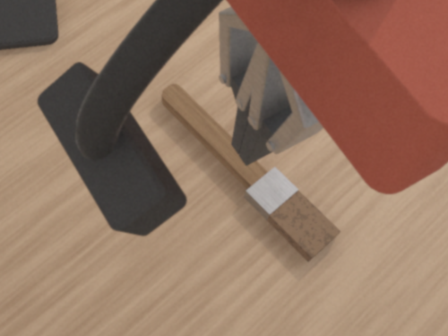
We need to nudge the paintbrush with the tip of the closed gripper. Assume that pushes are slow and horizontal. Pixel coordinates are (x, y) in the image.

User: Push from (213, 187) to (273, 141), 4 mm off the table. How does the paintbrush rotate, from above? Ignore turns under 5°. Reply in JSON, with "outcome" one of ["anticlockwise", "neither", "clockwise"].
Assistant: {"outcome": "clockwise"}
